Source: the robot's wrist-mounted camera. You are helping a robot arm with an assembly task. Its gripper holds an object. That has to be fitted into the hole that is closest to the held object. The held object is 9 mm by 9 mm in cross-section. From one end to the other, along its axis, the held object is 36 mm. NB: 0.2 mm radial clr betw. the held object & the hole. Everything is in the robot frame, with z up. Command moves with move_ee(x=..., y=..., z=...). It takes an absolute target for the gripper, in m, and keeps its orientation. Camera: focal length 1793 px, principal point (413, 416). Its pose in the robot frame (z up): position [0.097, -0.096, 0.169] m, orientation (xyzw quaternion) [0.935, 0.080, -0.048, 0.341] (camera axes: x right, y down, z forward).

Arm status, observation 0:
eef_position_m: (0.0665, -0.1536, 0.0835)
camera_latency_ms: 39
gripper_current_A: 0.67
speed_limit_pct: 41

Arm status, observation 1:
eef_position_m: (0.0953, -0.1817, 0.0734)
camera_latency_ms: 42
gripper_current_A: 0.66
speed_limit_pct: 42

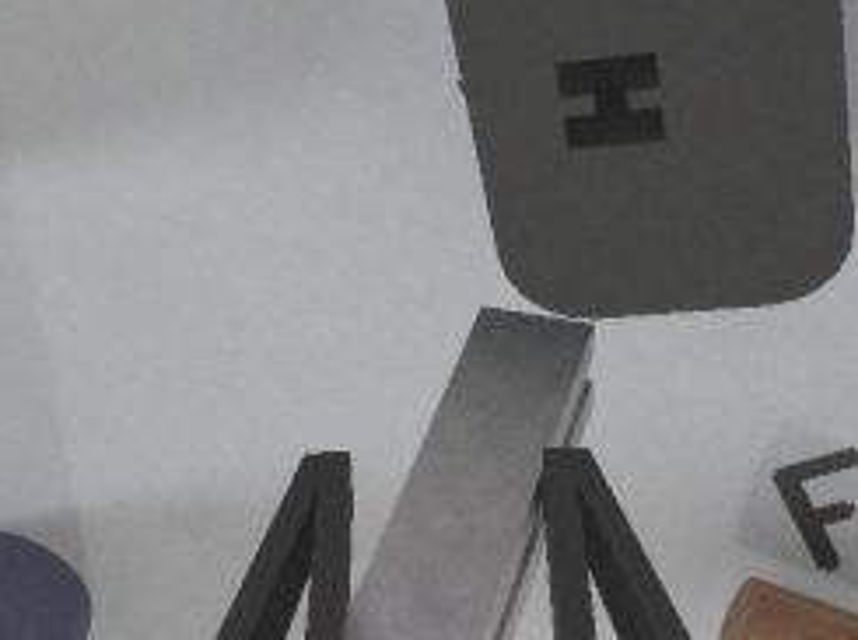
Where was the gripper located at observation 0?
(0.0665, -0.1536, 0.0835)
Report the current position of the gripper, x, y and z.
(0.0953, -0.1817, 0.0734)
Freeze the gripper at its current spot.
move_ee(x=0.0953, y=-0.1817, z=0.0734)
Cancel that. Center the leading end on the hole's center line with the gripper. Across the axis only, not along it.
move_ee(x=0.0986, y=-0.1810, z=0.0734)
